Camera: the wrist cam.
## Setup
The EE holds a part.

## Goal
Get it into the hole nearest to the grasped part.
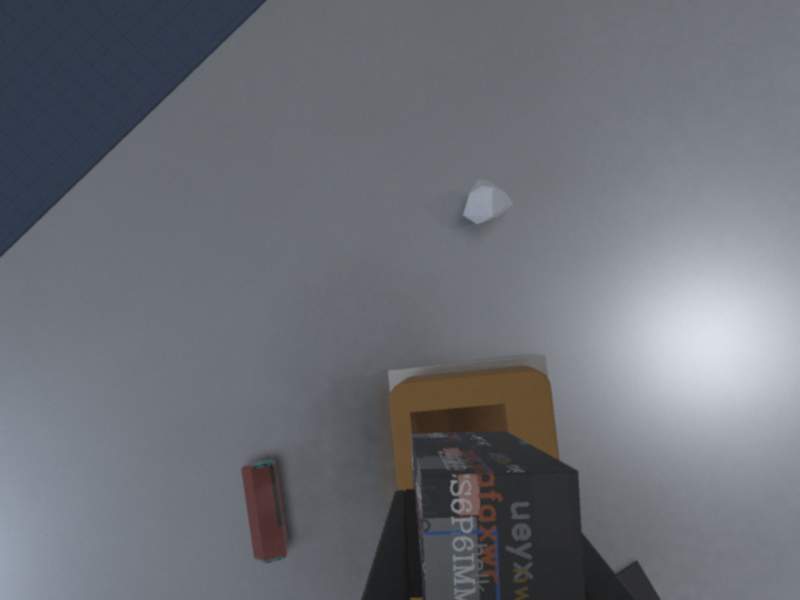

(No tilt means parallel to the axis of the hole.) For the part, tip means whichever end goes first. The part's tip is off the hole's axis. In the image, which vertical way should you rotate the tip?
Up

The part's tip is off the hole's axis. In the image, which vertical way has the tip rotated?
Down

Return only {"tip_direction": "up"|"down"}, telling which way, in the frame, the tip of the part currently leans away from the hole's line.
{"tip_direction": "down"}

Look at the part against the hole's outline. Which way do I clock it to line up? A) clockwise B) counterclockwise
B

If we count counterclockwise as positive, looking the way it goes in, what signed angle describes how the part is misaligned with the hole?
-4°

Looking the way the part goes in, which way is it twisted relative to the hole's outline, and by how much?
Clockwise, 4°

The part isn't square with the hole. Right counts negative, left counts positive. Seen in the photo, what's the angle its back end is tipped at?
-6°

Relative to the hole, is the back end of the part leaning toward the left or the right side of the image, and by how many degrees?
Toward the right side, 6 degrees

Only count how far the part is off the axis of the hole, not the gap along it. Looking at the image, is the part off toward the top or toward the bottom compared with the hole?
It's off toward the top of the image.

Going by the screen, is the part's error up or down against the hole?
The error is up on the screen.

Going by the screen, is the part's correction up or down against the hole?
The correction is down on the screen.
